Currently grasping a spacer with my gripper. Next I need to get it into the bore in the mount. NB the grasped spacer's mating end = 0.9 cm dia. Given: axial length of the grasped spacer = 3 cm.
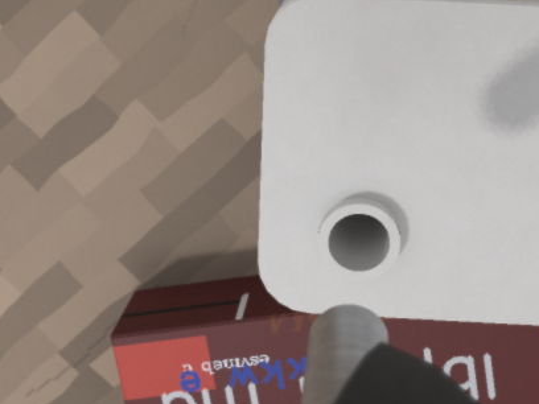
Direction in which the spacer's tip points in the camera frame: [0.01, -0.18, 0.98]
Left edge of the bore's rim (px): [328, 241]
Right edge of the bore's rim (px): [390, 243]
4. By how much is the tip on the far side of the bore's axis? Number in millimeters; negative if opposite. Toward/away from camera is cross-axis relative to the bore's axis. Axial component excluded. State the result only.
-2.8
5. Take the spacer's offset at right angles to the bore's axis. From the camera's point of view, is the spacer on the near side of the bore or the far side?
The near side.
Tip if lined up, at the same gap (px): [356, 364]
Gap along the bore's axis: 30.5 mm
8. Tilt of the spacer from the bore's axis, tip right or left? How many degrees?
0.0 deg
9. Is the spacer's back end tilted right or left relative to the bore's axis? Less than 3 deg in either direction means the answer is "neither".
neither
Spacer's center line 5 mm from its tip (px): [347, 367]
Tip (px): [348, 340]
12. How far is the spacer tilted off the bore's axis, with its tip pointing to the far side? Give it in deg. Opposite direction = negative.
0.0
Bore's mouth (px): [359, 242]
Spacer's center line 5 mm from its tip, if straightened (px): [347, 367]
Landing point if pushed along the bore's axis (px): [353, 224]
